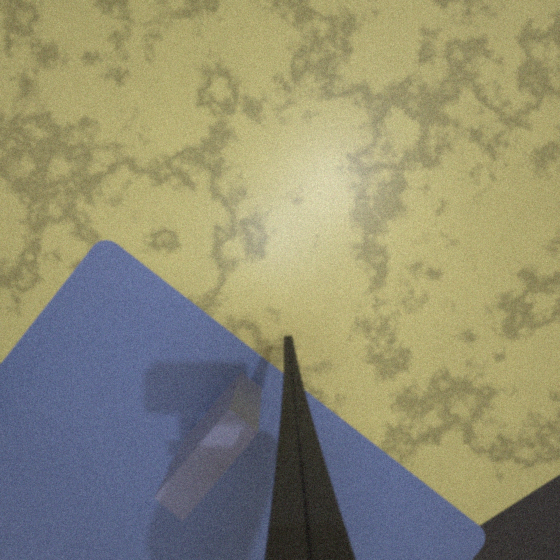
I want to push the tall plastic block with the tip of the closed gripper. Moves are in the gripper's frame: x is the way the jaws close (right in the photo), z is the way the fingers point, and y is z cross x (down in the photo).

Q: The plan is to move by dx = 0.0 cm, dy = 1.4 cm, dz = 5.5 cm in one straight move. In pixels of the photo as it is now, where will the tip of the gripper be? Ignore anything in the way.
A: (284, 321)

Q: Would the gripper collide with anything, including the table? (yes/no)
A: yes
